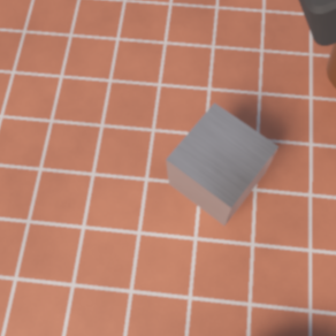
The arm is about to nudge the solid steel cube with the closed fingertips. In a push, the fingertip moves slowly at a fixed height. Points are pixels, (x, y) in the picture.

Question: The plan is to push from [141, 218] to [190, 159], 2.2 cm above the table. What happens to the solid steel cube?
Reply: It slides, and turns clockwise by about 35° (seen from above).
